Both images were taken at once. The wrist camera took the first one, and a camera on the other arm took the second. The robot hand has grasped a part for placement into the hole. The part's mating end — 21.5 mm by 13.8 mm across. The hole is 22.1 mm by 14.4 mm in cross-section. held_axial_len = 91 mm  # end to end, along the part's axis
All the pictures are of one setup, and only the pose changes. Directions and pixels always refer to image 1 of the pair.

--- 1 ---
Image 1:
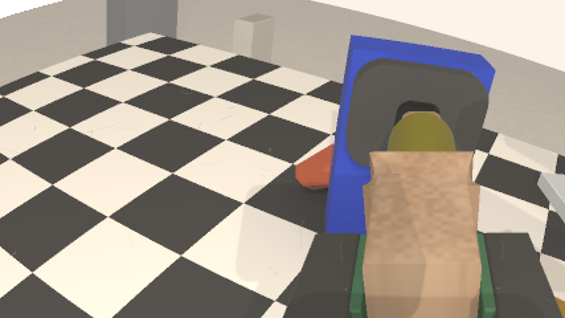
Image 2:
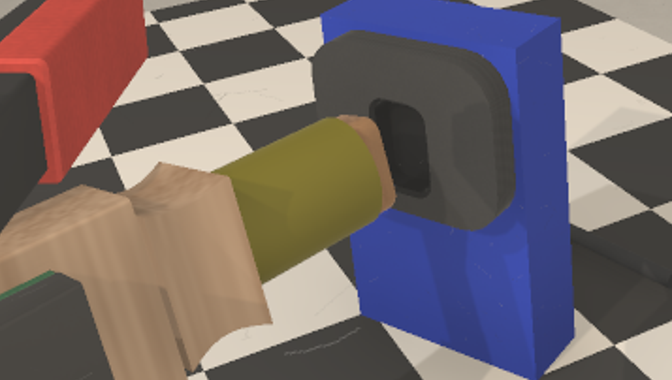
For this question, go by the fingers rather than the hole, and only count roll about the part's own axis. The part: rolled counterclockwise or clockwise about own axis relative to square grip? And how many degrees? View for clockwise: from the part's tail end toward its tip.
0°

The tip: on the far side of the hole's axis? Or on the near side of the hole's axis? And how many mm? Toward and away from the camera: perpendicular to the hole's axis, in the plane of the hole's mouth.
Near side, 2.2 mm
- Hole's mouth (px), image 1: (414, 131)

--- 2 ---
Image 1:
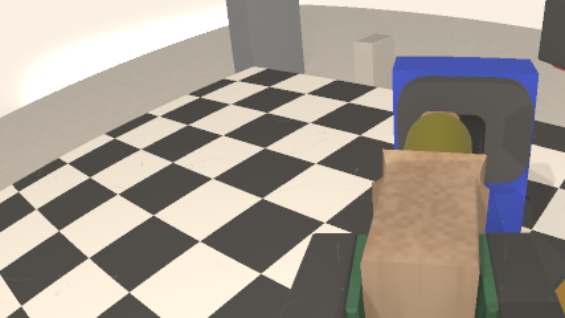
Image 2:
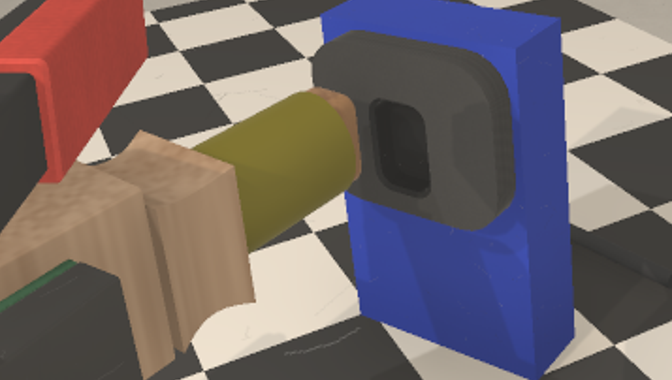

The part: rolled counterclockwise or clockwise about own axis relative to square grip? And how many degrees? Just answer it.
Clockwise, 1°

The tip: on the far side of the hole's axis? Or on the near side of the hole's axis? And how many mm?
Near side, 7.7 mm
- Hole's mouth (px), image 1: (462, 144)

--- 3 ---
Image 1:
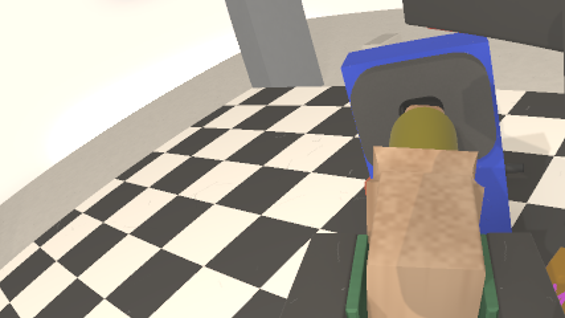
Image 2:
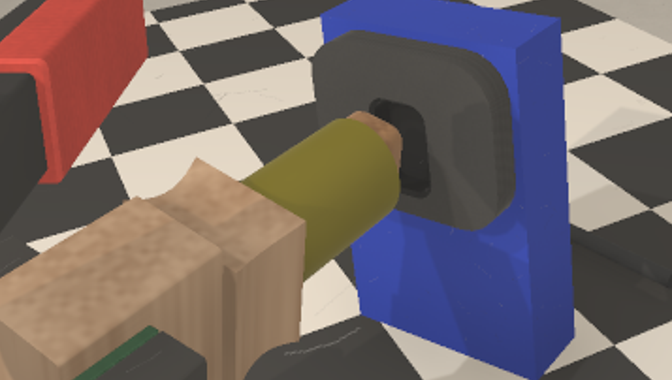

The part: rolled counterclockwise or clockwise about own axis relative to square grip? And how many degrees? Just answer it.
Clockwise, 3°

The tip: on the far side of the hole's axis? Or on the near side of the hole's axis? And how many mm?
Near side, 2.2 mm
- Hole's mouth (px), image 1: (424, 127)

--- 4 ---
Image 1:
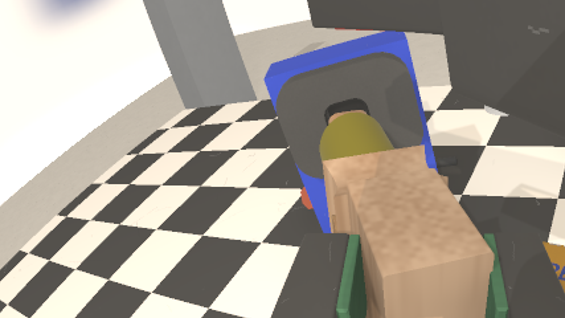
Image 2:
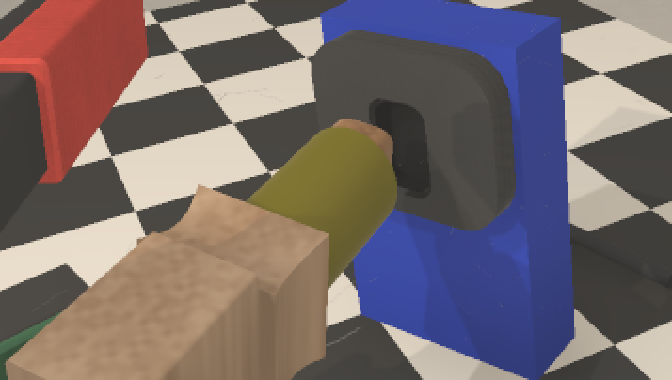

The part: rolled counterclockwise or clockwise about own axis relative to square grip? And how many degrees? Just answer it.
0°

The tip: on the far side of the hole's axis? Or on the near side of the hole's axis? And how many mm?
Near side, 2.4 mm
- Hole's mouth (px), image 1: (351, 130)
